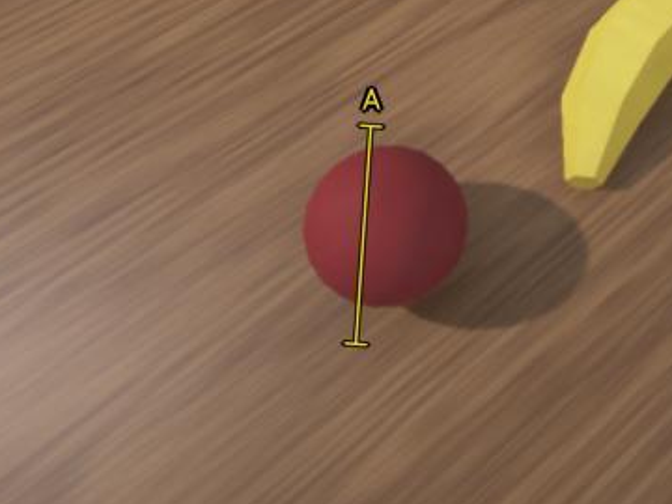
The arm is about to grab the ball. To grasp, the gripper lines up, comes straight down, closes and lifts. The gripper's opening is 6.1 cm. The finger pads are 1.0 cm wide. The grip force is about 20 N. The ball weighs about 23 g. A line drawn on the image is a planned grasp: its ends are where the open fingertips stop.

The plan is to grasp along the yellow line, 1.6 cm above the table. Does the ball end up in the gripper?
Yes.
